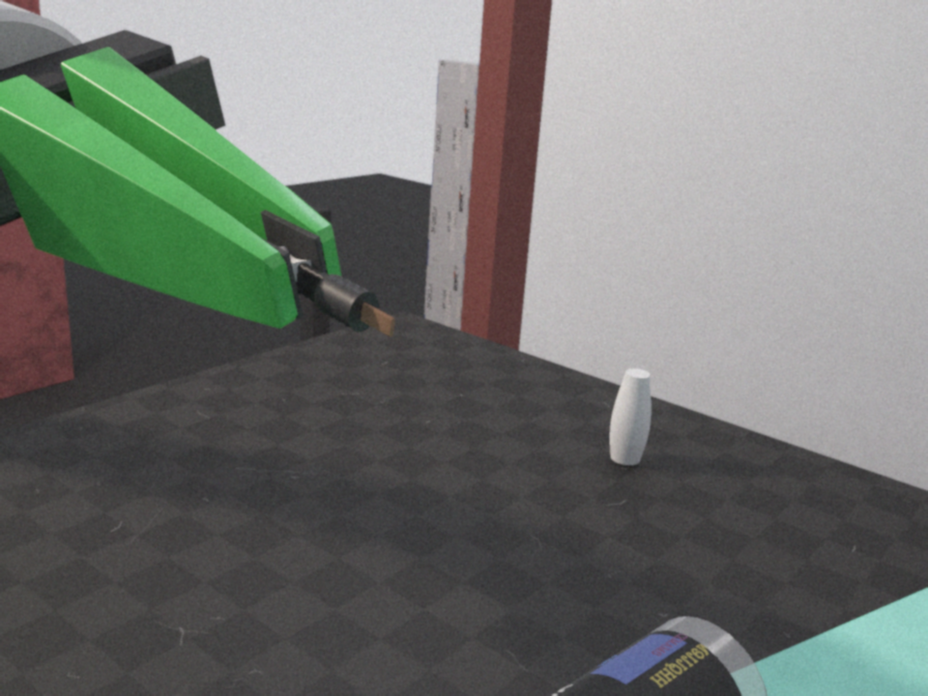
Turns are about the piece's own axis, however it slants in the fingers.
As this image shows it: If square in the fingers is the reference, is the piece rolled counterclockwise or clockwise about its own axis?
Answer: clockwise
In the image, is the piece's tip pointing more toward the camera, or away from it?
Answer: toward
